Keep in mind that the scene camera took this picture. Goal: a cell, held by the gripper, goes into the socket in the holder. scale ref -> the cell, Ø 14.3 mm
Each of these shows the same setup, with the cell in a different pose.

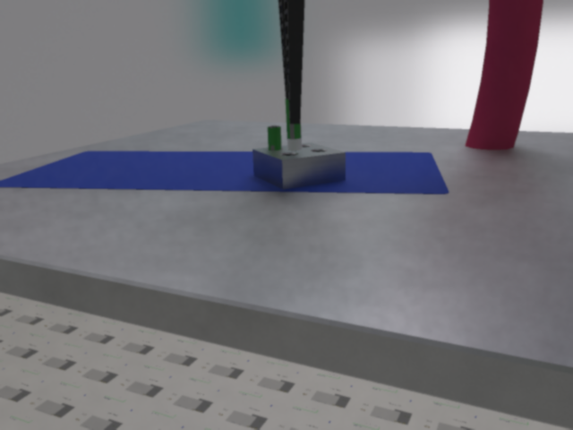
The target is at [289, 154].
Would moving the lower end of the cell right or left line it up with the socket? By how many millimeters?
left, 5 mm
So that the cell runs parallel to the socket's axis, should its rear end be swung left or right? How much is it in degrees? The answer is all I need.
right, 1°

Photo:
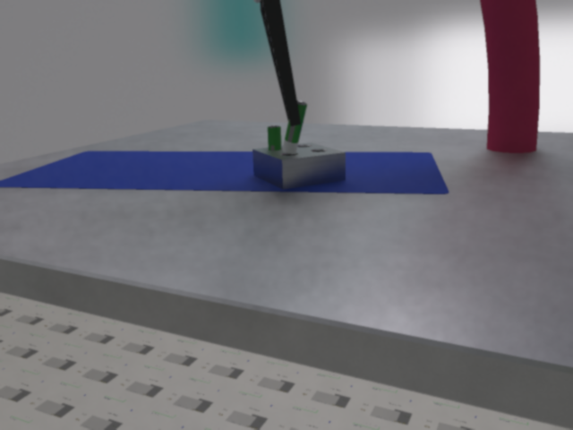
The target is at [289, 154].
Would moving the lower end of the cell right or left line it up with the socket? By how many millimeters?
0 mm
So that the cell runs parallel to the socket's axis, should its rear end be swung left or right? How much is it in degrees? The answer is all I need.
left, 14°

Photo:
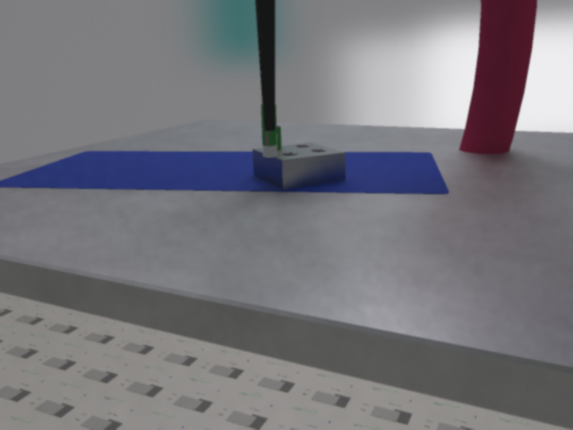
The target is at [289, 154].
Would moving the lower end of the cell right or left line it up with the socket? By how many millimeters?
right, 19 mm
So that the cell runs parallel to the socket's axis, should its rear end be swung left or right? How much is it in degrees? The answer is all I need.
left, 1°

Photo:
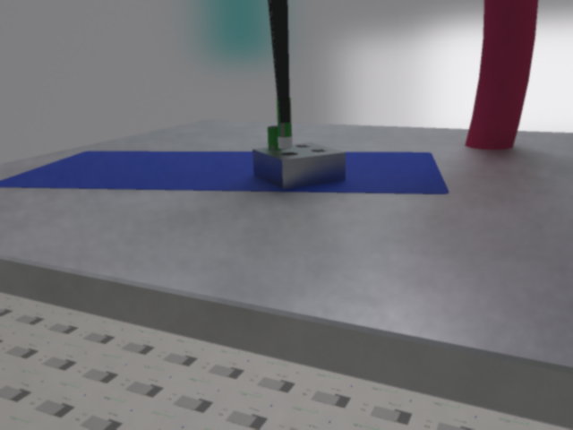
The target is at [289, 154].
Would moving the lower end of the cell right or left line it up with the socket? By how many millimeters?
right, 4 mm
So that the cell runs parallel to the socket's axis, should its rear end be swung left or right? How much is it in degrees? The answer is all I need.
right, 1°

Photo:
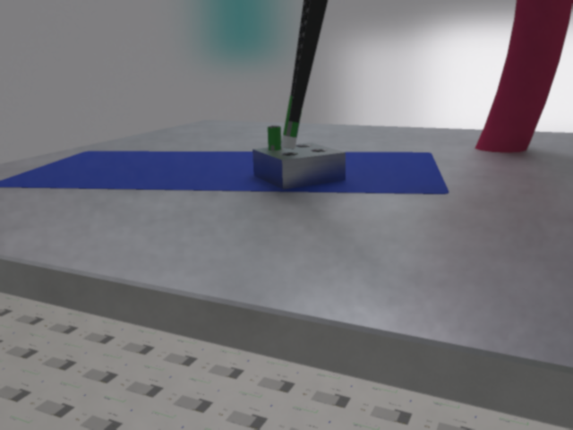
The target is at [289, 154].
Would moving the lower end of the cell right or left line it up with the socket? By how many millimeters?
right, 1 mm
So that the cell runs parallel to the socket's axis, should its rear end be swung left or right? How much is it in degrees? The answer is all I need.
left, 12°

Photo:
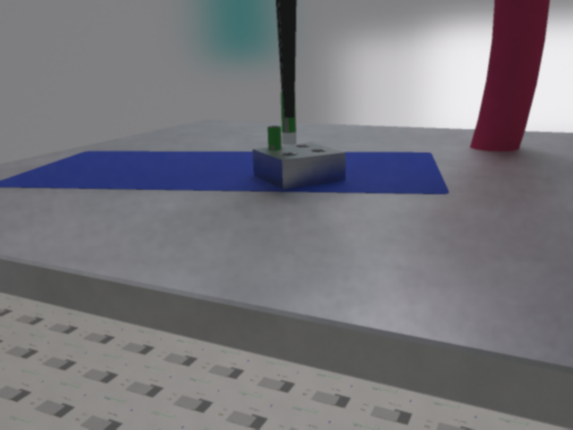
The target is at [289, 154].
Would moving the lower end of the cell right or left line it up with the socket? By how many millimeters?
0 mm
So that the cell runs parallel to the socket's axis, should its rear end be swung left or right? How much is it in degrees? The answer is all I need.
0°

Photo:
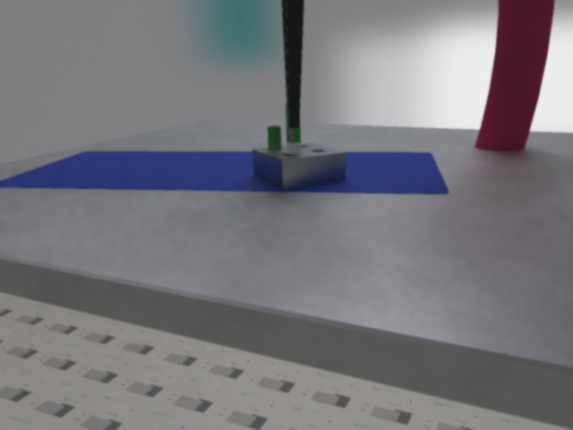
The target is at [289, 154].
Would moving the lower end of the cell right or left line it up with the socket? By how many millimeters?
left, 5 mm
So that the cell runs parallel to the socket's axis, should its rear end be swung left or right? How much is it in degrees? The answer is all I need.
0°
